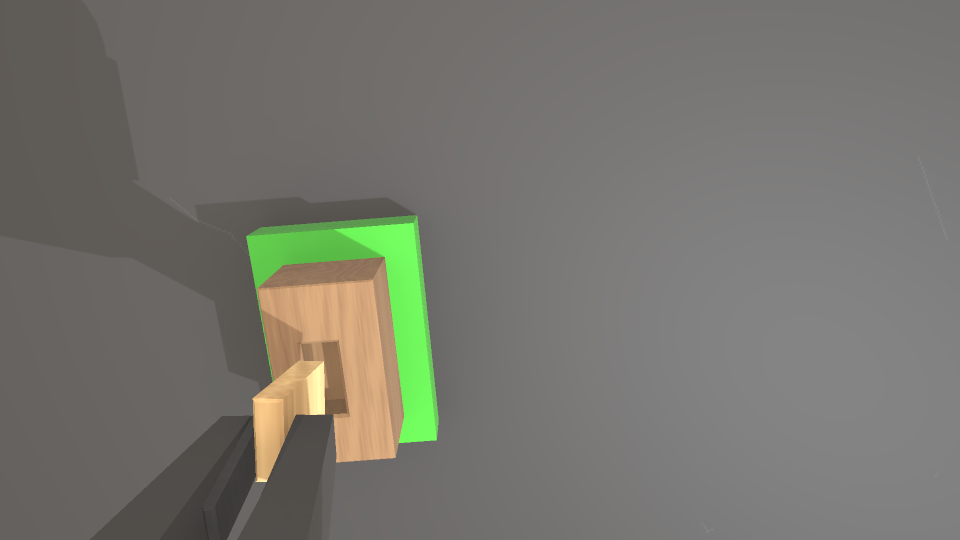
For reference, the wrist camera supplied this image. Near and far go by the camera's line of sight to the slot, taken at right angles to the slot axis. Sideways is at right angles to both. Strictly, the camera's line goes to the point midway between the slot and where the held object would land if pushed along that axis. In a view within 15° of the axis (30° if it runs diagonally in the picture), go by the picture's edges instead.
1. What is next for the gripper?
Swing the held block's back end 7 deg to the right and 6 deg away from the viewer, pivoting on its leading end. Twist it 5 deg anticlockwise, as seen from its back end. Then guide it straight in.

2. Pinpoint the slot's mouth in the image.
x=323, y=380

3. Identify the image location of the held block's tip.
x=313, y=394

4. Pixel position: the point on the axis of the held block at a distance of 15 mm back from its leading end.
x=289, y=419

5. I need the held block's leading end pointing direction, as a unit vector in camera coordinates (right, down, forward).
[0.04, -0.13, 0.99]

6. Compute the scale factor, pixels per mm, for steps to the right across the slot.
4.3

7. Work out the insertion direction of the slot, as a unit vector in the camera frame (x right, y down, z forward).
[-0.02, -0.26, 0.96]

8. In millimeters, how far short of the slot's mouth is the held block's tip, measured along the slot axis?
9 mm

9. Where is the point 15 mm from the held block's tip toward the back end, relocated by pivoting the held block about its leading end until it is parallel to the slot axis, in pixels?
x=294, y=429

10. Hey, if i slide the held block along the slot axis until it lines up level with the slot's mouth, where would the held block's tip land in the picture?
x=322, y=377
